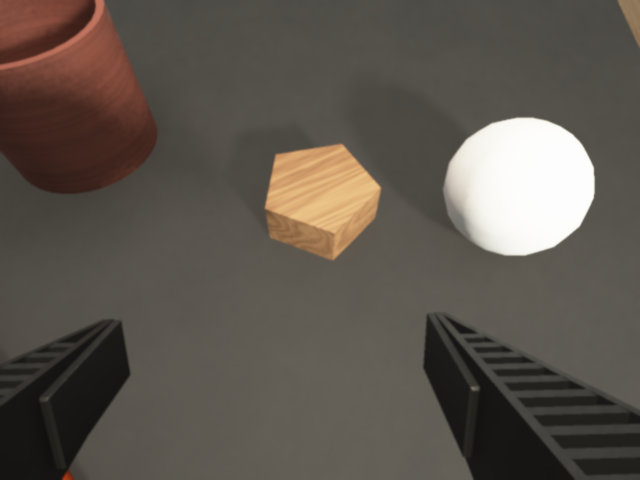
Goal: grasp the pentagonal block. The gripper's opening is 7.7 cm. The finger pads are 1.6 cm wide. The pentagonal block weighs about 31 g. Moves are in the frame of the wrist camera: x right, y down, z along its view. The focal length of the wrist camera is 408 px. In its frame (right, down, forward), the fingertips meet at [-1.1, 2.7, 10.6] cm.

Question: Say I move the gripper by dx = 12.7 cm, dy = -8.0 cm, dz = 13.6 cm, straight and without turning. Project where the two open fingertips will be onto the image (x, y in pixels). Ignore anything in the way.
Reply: [450, 152] and [578, 150]

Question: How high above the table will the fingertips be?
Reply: 0.3 cm

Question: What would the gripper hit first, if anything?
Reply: The ball
